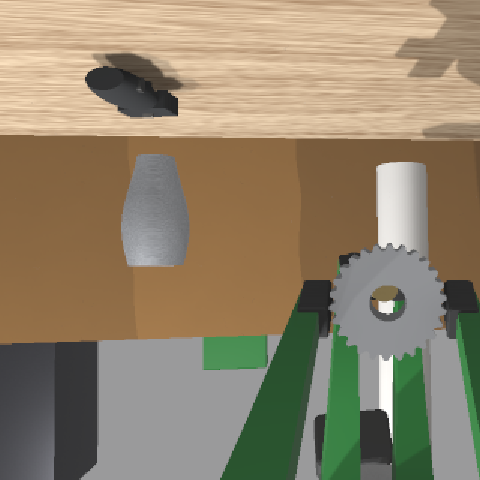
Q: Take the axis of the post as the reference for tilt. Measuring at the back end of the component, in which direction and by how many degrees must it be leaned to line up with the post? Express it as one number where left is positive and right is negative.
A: -10°
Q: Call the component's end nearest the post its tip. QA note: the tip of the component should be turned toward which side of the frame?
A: Left
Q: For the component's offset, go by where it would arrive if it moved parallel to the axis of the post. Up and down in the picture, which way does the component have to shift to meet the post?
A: Up
